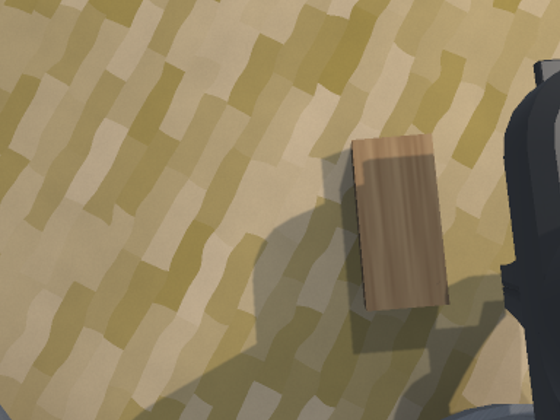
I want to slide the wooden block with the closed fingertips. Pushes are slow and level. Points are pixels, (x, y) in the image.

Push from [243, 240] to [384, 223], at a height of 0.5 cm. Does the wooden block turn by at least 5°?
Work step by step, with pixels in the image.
In the image, it goes mostly right.
The center of mass is at [397, 221].
The push's line passes through the center of mass.
Pushing right, through the center of mass, slides it with almost no turn.
Answer: No.
